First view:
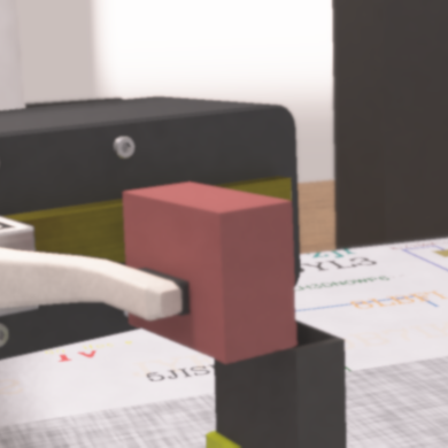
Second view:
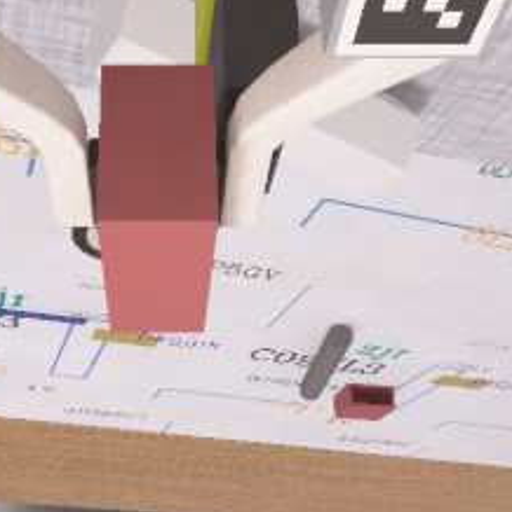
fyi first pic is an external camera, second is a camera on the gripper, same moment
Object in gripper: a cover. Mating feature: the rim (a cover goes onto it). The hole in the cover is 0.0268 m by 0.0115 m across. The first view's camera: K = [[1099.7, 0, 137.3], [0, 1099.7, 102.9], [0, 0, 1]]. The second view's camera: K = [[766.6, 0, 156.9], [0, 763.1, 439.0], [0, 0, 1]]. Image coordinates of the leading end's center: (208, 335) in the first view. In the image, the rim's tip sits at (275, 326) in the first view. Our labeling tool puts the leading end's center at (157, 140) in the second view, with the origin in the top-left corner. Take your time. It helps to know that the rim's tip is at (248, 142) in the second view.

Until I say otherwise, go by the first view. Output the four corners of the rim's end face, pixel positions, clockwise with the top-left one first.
(212, 314), (258, 304), (345, 339), (296, 351)
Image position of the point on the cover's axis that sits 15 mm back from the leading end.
(205, 253)
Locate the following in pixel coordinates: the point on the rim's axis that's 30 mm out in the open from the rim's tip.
(272, 167)
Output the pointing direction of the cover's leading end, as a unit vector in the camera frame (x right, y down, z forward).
[0.05, 1.00, 0.08]
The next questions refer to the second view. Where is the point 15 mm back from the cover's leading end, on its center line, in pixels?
(157, 223)
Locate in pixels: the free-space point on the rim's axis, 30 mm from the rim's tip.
(253, 316)
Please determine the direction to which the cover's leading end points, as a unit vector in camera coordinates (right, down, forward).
[0.00, -0.95, 0.32]
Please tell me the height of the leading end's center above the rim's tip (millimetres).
0.9
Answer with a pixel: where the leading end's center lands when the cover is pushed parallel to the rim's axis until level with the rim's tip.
(157, 135)
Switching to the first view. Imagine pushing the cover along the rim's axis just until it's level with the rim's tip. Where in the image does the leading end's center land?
(209, 339)
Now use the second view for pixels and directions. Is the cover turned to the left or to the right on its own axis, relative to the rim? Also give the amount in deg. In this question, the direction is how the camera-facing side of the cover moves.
2.3 deg left
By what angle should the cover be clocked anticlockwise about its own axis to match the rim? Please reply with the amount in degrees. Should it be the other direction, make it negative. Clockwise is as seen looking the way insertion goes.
-2.3
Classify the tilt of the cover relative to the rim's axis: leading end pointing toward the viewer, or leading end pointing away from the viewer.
away
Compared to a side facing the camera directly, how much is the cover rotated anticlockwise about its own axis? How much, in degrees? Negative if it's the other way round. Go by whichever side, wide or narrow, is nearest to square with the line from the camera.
0.0
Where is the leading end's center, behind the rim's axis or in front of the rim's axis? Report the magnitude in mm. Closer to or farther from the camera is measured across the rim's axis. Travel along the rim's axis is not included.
2.3 mm in front
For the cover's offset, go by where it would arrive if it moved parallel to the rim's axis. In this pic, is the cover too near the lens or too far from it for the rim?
Too near
